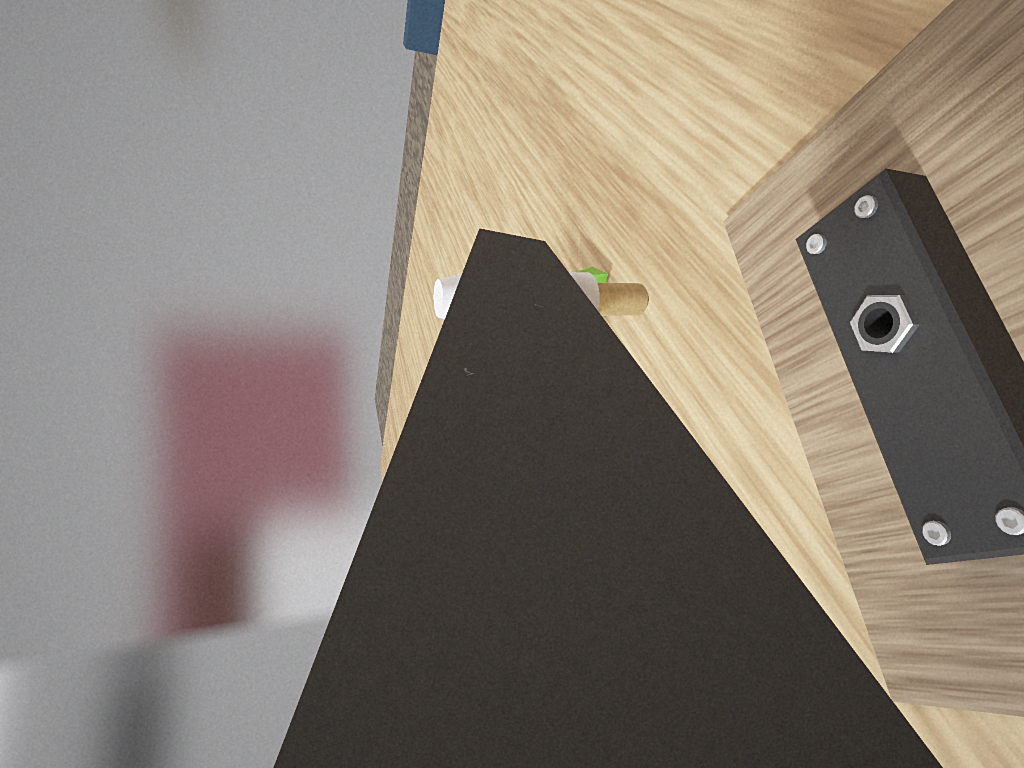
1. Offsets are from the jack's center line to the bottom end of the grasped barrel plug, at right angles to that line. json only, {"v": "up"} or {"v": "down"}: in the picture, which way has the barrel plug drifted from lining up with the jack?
{"v": "up"}

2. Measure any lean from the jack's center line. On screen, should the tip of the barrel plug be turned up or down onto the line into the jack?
down

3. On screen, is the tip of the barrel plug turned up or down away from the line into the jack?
up

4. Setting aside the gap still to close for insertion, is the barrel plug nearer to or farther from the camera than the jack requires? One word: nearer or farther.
farther

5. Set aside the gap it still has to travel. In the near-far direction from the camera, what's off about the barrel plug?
It's too far from the camera.

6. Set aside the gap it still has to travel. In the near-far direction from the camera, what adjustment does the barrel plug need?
Move it nearer the camera.
